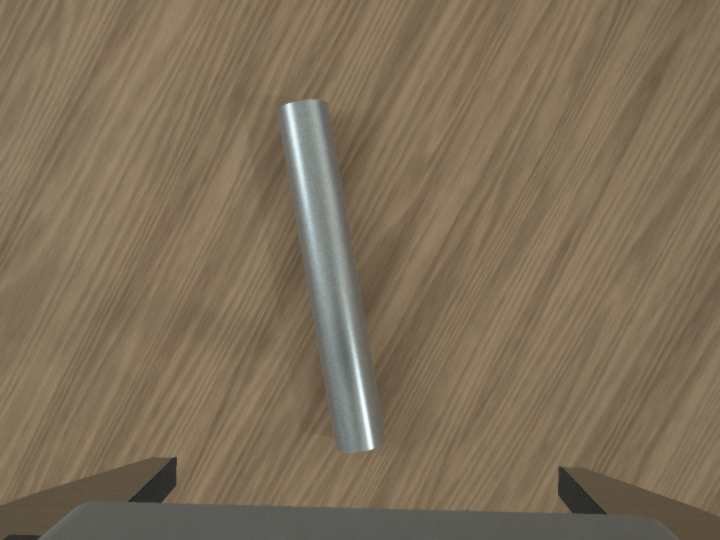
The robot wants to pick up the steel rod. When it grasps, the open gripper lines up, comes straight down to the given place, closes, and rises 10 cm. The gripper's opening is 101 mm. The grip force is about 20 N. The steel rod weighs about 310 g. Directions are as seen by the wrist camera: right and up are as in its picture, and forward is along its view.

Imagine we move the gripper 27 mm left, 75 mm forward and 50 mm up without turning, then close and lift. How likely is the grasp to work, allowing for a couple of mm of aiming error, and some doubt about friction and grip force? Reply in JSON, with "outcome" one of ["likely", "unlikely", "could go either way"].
{"outcome": "likely"}

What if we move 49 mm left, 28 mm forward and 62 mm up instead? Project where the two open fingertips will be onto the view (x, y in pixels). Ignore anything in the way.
(47, 244) and (368, 250)

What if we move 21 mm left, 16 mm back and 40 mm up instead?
(69, 326) and (492, 335)

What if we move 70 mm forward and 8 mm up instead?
(233, 387) and (496, 393)

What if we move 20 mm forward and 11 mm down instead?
(197, 485) and (535, 493)
